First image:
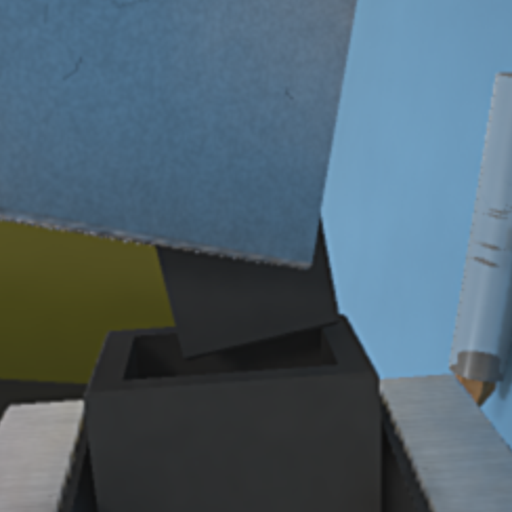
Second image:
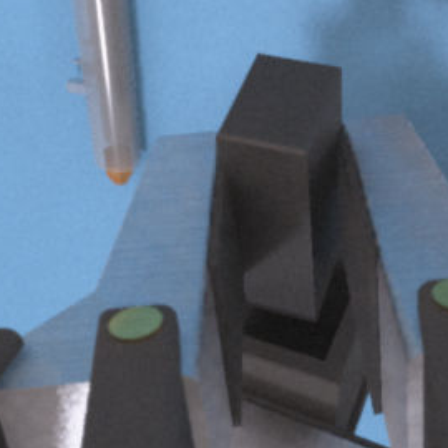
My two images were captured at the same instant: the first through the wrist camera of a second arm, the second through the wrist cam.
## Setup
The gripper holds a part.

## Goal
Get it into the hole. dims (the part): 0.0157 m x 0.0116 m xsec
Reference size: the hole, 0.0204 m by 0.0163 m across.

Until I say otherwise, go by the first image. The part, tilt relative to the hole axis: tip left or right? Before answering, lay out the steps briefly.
Tip at (257, 329)
10 mm back along its center line: (235, 232)
If it were straight, that would be at (251, 230)
The difference has a component of 15.7 px left
At about 10.13 px/mm, that's 15.7 / 10.13 = 1.5 mm
Its tail end leans asin(1.5 / 10) = 9° that way, so its tip points right
Final answer: right

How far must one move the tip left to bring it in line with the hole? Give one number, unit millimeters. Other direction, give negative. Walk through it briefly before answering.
Tip at (257, 329), hole at (228, 349)
Gap along the axis ≈ 1.4 mm
Pushed straight in, it lands at (258, 343)
Its miss has a component of 29.8 px right
Scale that way ≈ 9.75 px/mm
Offset = 29.8 / 9.75 = 3.1 mm
Final answer: 3.1

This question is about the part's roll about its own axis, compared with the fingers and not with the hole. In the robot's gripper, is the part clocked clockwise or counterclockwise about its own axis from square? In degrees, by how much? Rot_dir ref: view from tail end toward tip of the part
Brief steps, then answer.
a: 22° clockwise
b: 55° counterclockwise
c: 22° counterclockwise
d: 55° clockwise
Across its tip, its midline runs from (187, 346) to (327, 312)
Square in the fingers, that would run from (193, 352) to (318, 308)
So it's rolled about 22° clockwise
Final answer: a

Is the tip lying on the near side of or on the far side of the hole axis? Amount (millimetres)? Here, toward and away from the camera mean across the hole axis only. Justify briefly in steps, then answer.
The first image: tip at (257, 329), hole at (228, 349)
The second image: tip at (295, 275), hole at (297, 296)
Let g be the gap along the axis, d the offset away from the first image's camera, and s the offset to the right in the first image
s ≈ 3.1 mm
In the first image it looks 1.8 mm out along the axis: 0.96 g + 0.27 d = 1.8
In the second image it looks -0.4 mm across the axis (right is positive): -0.94 d + 0.34 s = -0.4
Solving: g = 1.4 mm, d = 1.5 mm
Final answer: far side, 1.5 mm

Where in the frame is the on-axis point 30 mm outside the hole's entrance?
(205, 23)

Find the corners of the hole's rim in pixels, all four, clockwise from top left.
(134, 335), (320, 322), (338, 364), (122, 380)

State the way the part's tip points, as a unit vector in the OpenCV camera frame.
[0.22, 0.90, 0.38]

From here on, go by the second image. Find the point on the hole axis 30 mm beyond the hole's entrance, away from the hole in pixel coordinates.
(301, 158)

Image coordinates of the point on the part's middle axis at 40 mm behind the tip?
(281, 104)

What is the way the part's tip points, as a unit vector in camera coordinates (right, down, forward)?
[0.06, 0.63, 0.78]

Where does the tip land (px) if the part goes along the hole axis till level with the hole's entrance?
(295, 280)

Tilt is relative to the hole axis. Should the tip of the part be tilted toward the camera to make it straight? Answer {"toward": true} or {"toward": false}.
{"toward": true}
